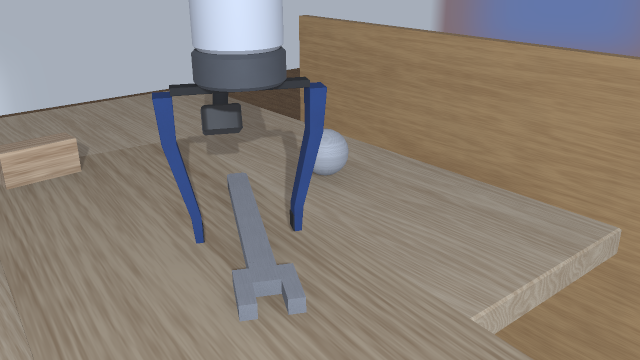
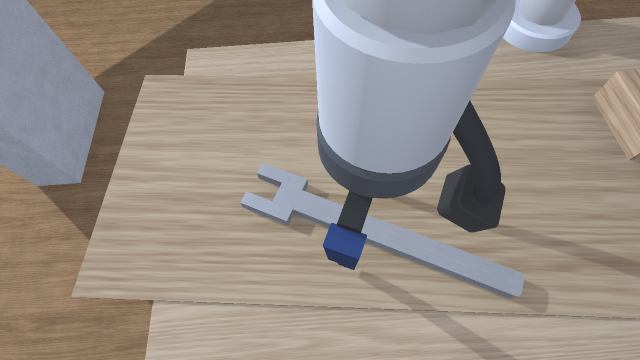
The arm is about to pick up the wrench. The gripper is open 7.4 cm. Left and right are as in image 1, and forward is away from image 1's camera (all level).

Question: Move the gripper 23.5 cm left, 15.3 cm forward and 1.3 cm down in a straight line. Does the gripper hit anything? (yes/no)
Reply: yes
